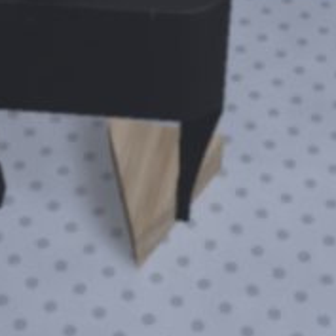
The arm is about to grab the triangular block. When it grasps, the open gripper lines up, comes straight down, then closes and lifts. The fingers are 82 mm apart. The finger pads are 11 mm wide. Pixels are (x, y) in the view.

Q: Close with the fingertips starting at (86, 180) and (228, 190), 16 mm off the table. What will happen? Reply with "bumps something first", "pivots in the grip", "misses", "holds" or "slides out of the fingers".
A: holds
